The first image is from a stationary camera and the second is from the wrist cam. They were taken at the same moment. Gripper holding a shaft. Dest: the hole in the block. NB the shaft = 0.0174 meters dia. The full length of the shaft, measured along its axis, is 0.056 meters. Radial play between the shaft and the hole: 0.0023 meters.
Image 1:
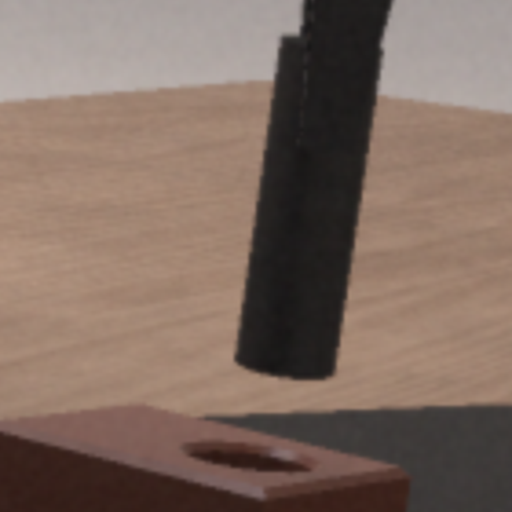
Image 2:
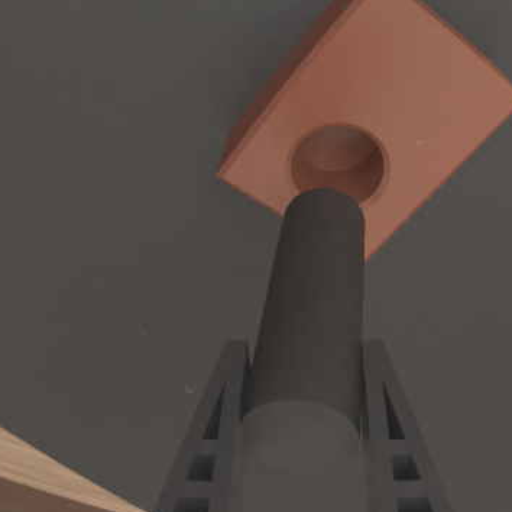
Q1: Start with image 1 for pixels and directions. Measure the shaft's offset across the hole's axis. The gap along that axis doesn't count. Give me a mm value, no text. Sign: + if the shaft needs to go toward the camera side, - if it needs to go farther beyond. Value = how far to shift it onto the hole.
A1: -3
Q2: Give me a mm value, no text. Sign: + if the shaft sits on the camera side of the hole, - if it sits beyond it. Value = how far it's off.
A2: 3
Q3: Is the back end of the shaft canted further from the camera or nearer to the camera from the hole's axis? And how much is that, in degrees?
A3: 4 degrees nearer
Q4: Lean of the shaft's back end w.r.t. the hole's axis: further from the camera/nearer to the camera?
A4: Nearer
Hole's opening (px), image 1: [250, 456]
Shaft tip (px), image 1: [284, 366]
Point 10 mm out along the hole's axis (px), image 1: [256, 400]
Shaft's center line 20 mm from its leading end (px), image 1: [301, 253]
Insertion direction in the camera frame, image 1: [-0.10, 0.98, 0.16]
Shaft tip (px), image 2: [324, 223]
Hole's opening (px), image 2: [337, 171]
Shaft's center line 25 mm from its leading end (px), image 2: [315, 298]
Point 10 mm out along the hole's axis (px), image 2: [339, 192]
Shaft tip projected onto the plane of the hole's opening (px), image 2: [323, 185]
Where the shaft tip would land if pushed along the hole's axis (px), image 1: [272, 462]
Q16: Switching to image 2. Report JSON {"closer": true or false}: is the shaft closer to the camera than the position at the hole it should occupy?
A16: {"closer": false}
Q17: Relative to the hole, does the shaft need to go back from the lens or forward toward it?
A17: Forward toward the lens, 4 mm.
